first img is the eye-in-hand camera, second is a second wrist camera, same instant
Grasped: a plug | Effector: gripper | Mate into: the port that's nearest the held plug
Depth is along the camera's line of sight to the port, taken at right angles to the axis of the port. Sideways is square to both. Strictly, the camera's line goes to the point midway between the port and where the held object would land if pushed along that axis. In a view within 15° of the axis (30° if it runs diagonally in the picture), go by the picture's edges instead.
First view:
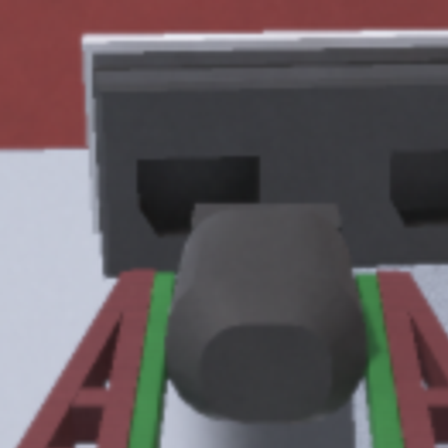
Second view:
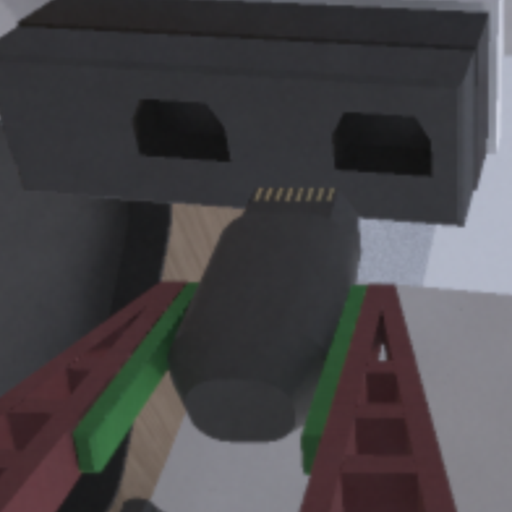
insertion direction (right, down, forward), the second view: [0.15, -0.56, 0.81]
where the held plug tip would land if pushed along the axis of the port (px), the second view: (344, 140)
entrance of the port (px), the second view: (381, 144)
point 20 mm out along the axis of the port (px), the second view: (353, 203)
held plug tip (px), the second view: (301, 219)
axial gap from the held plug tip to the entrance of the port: 26 mm
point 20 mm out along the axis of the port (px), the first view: (210, 233)

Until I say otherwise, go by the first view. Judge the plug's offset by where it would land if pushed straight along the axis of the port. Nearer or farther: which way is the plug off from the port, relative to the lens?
Farther

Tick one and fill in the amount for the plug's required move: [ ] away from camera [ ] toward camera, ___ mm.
Toward camera, 3 mm
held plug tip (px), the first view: (266, 247)
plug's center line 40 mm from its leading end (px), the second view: (243, 405)
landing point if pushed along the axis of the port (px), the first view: (243, 197)
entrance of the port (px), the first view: (198, 196)
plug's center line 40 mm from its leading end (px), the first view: (266, 369)
